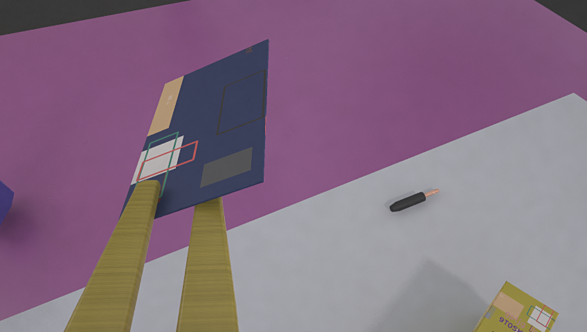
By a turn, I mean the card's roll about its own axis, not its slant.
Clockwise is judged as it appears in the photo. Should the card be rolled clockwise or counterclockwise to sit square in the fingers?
Clockwise
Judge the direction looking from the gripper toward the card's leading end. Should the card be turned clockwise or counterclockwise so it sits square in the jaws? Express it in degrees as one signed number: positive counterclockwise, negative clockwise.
-23.4
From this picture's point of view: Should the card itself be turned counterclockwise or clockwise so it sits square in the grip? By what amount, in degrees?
Clockwise, 23.4 deg
